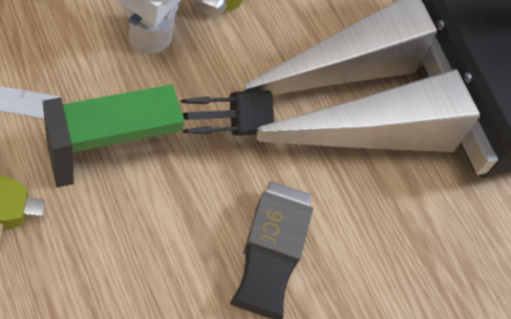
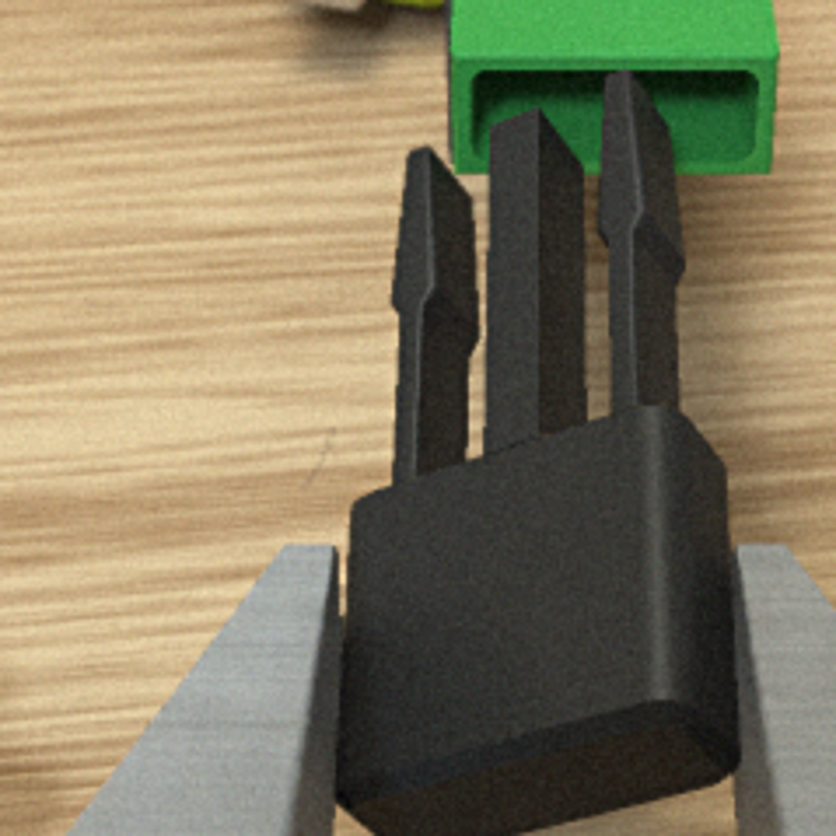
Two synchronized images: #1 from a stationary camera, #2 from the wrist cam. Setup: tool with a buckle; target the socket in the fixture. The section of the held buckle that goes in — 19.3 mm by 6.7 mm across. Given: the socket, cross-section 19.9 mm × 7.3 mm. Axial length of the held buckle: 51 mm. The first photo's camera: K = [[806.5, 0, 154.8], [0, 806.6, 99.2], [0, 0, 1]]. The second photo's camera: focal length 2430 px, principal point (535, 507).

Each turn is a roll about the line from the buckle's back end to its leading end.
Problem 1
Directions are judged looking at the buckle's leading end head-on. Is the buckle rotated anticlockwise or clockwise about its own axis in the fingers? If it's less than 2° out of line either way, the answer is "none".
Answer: Clockwise
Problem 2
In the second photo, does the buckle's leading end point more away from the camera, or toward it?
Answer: Away
